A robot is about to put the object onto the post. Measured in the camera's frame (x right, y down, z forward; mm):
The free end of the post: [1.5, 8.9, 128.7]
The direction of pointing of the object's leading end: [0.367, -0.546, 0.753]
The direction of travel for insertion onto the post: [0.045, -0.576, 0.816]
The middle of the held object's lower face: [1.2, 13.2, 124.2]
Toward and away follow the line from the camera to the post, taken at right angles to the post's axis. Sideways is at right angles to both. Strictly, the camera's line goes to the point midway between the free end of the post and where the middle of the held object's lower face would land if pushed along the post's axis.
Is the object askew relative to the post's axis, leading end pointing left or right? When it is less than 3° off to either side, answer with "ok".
Right

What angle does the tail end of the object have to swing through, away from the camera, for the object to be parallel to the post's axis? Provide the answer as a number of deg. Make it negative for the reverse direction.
-1.4

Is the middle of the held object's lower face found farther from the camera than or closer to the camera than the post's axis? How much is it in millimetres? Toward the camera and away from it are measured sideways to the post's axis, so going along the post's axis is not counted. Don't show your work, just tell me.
Farther, 0.9 mm
